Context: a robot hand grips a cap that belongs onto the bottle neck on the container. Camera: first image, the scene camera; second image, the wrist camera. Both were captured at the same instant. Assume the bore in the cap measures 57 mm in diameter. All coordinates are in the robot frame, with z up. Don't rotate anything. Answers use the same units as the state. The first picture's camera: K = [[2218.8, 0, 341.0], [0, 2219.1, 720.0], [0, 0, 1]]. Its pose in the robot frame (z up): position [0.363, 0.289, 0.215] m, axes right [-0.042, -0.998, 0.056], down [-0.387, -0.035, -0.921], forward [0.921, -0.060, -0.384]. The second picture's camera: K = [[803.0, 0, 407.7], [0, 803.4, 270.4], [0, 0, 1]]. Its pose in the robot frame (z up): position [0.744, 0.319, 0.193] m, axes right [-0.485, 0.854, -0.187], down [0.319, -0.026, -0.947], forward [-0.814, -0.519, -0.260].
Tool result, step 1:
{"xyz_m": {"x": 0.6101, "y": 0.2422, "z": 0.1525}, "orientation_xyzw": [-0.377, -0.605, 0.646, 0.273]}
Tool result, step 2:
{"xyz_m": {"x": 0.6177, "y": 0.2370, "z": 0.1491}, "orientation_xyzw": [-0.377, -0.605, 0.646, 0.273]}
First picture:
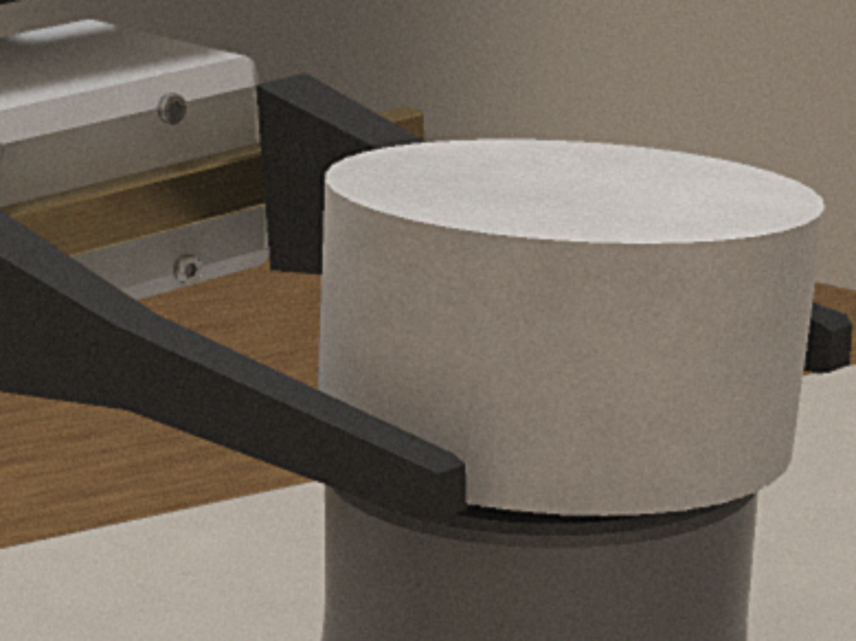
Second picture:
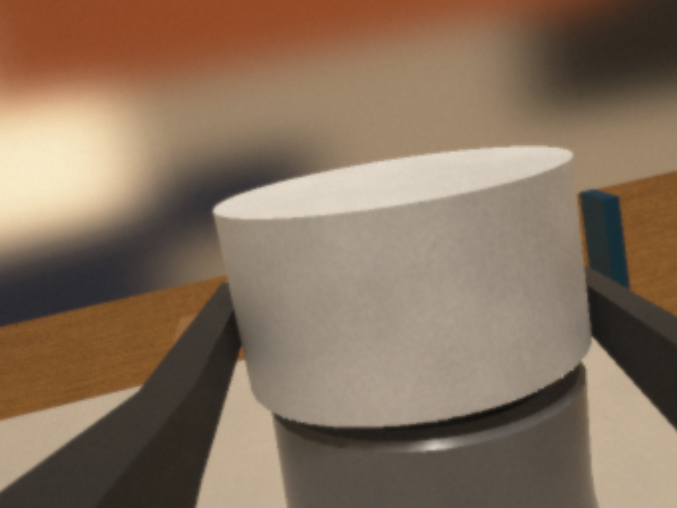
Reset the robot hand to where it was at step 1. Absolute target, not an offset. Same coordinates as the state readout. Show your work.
Now at {"x": 0.6177, "y": 0.2370, "z": 0.1491}
Move by {"x": -0.0076, "y": 0.0052, "z": 0.0034}
x: 0.6177 - 0.0076 = 0.6101
y: 0.2370 + 0.0052 = 0.2422
z: 0.1491 + 0.0034 = 0.1525
=> {"x": 0.6101, "y": 0.2422, "z": 0.1525}
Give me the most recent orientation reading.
[-0.377, -0.605, 0.646, 0.273]
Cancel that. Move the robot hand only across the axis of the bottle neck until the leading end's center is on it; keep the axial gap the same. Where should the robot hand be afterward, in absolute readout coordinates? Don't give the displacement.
{"x": 0.6184, "y": 0.2383, "z": 0.1491}
